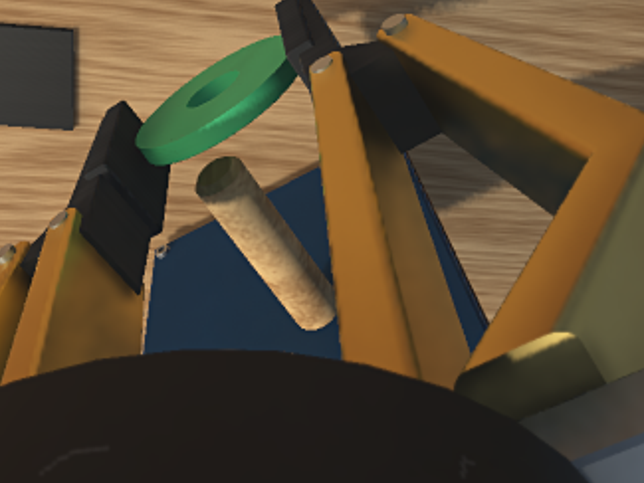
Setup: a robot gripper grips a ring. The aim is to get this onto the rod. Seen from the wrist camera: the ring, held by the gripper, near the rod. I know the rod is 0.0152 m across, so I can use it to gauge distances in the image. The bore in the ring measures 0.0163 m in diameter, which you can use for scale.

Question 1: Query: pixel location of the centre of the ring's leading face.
(224, 105)
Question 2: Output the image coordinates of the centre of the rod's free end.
(214, 170)
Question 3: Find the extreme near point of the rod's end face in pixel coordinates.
(219, 179)
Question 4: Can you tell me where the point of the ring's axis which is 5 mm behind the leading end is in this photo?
(213, 90)
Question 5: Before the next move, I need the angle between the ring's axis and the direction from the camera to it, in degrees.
74 degrees
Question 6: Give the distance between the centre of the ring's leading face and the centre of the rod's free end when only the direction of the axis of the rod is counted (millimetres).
15 mm
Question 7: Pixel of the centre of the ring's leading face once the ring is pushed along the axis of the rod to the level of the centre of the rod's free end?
(253, 148)
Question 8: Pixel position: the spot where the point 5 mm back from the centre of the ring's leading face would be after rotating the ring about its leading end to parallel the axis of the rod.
(213, 91)
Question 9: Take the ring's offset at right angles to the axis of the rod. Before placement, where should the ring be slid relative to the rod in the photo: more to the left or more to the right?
It should be slid more to the left.
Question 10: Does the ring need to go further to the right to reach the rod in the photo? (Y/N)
N
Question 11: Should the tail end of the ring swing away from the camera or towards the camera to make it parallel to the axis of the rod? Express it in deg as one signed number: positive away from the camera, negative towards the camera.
-8
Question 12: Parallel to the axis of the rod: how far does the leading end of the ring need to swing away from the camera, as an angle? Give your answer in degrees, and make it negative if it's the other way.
+8
